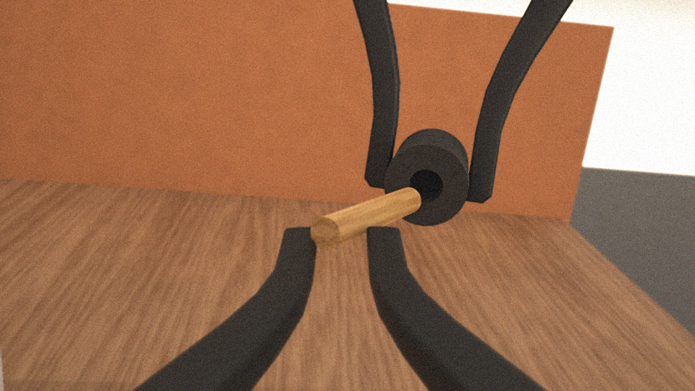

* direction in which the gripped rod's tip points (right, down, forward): [0.46, -0.14, 0.87]
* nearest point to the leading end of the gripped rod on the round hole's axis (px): (425, 187)
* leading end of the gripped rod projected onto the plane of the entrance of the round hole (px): (409, 198)

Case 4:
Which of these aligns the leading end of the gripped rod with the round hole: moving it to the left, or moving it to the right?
right

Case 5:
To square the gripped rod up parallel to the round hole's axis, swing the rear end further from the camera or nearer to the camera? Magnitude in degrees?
further, 1 deg

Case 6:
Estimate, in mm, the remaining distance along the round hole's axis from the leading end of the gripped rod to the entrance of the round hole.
Unclear when looking along the axis: roughly 0 to 8 mm. A look from the side would help.
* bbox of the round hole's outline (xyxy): [408, 169, 443, 202]

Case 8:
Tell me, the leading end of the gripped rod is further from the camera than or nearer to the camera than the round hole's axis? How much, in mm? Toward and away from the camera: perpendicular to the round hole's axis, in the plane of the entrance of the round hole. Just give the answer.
further, 4.0 mm
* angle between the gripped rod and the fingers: 29 deg
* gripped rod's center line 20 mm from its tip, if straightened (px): (399, 227)
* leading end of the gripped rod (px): (408, 200)
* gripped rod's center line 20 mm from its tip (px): (371, 215)

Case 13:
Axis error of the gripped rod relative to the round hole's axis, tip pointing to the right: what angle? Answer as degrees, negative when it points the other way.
18

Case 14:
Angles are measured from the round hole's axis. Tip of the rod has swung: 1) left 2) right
2
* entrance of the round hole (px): (425, 186)
